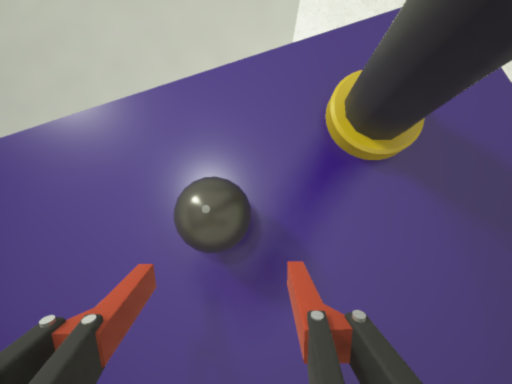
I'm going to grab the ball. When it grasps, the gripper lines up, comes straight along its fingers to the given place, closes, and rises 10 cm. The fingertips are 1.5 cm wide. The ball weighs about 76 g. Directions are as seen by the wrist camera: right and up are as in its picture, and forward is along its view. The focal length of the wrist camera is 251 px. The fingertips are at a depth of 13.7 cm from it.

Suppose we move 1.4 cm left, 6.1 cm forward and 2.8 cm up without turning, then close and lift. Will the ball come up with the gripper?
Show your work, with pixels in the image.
Open fingertips: (168, 214) and (260, 212)
Their height above the table: 4.1 cm
Way in: clear.
The fingers overlap it by 2.2 cm from their tips.
Width at the pads: 5.8 cm
Once gripped, the pads press on it about 10° from head-on.
Weight: about 76 g
Center of mass: (213, 214)
The pads can hold that.
Answer: Yes
